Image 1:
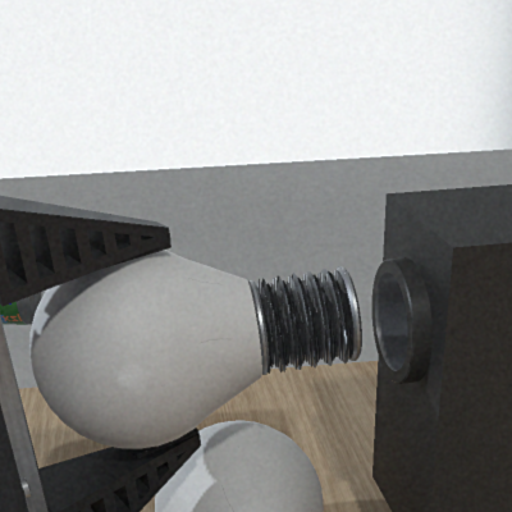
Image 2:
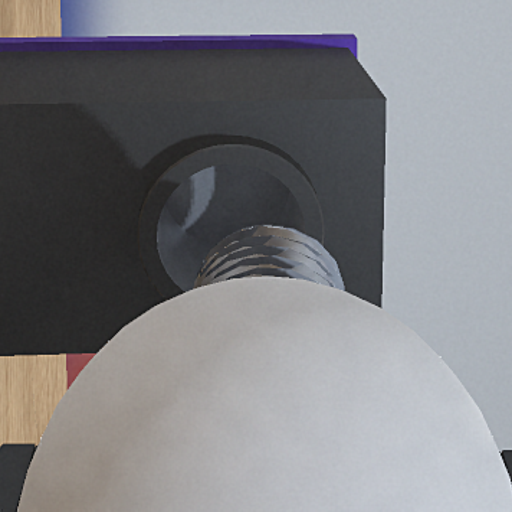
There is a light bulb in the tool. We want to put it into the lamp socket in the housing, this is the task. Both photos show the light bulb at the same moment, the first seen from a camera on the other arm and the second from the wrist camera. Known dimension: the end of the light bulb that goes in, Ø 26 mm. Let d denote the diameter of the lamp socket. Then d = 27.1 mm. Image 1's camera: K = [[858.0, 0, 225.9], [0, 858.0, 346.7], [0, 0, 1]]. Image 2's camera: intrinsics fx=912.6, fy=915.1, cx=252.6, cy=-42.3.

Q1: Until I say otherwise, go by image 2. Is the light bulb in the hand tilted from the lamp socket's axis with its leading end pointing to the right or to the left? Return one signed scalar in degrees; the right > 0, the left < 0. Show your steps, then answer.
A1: Leading end at (268, 294)
50 mm back along its center line: (267, 492)
If it were straight, that would be at (303, 508)
The difference has a component of 33.3 px to the left
At about 8.75 px/mm, that's 33.3 / 8.75 = 3.8 mm
Its tail end leans asin(3.8 / 50) = 4° that way, so its leading end points to the right
So: +4
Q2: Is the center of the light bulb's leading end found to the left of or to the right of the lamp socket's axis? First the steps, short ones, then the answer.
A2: Leading end at (268, 294), lamp socket at (231, 235)
Gap along the axis ≈ 12.9 mm
Pushed straight in, it lands at (262, 260)
Its miss has a component of 27.8 px to the right
Scale that way ≈ 5.49 px/mm
Offset = 27.8 / 5.49 = 5.1 mm
So: Right
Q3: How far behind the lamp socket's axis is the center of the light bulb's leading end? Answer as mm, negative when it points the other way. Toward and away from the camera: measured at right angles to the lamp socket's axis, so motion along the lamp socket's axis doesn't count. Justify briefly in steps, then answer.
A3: Image 2: leading end at (268, 294), lamp socket at (231, 235)
Image 1: leading end at (350, 313), lamp socket at (390, 321)
Let g be the gap along the axis, d the offset away from image 2's camera, and s the offset to the right in image 2
s ≈ 5.1 mm
In image 2 it looks 10.1 mm out along the axis: 0.41 g + 0.91 d - 0.03 s = 10.1
In image 1 it looks 10.1 mm out along the axis: 0.95 g - 0.3 d - 0.1 s = 10.1
Solving: g = 12.9 mm, d = 5.5 mm
So: +5.5
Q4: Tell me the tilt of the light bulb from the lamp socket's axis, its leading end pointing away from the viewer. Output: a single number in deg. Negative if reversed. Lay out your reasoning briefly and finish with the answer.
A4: If it were straight, the light bulb would be seen about 28° from end-on
It's seen about 25° from end-on
Its tail end leans 28 - 25 = 3° toward the viewer, so its leading end points away from the viewer
So: +3
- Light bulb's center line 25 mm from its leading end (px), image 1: (257, 327)
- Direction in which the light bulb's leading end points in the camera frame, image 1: [0.99, -0.15, 0.05]
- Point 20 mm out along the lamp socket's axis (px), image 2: (236, 289)
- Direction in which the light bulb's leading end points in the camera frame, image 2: [0.02, -0.08, 1.00]
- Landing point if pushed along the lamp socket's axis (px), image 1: (397, 309)
